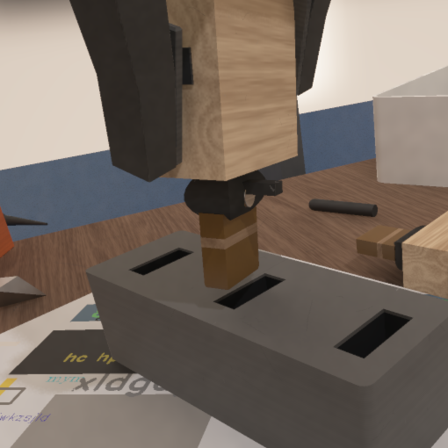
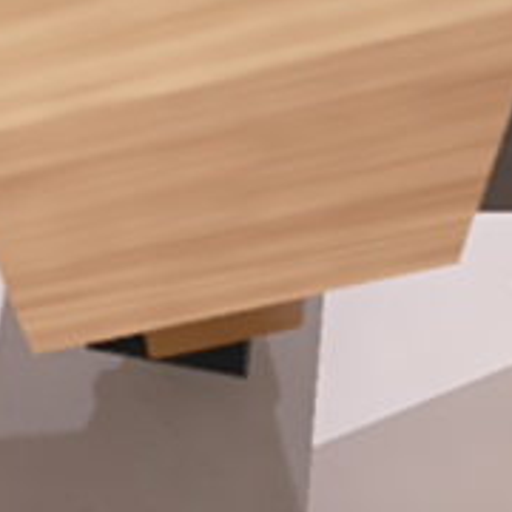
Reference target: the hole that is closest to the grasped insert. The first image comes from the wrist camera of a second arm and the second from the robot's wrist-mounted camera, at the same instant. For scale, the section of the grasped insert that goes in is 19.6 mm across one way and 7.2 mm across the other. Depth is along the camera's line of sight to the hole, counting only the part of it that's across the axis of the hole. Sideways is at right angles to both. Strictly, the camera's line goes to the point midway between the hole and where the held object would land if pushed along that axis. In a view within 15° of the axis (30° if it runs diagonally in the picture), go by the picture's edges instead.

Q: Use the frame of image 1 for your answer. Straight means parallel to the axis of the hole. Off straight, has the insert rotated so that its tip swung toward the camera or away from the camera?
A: Toward the camera

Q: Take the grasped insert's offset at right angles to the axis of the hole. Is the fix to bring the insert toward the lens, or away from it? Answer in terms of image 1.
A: Away from the lens, 3.9 mm.

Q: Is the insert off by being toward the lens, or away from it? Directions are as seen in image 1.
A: Toward the lens, 3.9 mm.

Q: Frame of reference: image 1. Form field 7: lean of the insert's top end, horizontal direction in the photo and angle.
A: Right, 6°

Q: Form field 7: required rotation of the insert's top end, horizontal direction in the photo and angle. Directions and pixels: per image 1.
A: Left, 6°

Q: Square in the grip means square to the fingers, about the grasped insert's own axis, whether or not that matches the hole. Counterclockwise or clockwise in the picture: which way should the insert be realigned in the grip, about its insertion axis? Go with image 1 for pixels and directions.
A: clockwise

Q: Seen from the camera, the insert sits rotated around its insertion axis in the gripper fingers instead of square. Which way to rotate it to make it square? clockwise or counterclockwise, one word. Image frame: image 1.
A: clockwise

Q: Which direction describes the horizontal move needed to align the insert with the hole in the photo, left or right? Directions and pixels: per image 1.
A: Right

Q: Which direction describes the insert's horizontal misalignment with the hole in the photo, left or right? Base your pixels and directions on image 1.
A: Left

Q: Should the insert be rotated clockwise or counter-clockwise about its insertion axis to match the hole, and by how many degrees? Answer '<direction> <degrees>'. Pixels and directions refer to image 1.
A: clockwise 21

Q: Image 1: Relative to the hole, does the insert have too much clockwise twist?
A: No.

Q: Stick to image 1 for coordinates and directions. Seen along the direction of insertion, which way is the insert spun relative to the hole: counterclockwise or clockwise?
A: It's spun counterclockwise.
